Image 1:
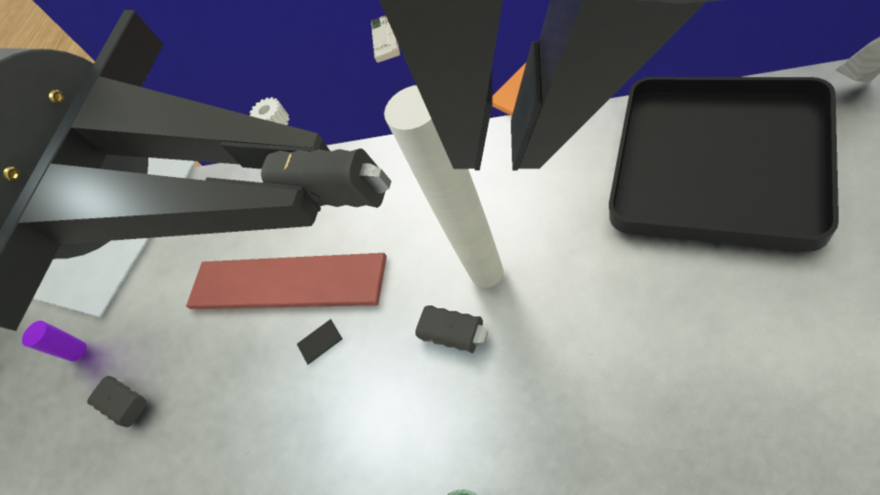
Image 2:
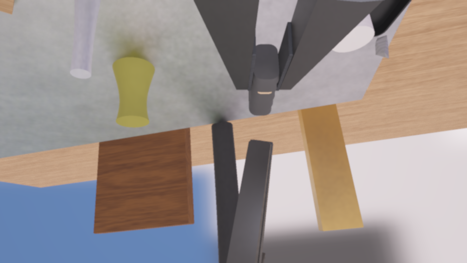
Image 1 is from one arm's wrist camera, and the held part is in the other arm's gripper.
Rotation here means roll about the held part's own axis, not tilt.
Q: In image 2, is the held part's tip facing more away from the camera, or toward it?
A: Away

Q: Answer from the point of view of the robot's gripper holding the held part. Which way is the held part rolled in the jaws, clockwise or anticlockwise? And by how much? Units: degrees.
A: 0°
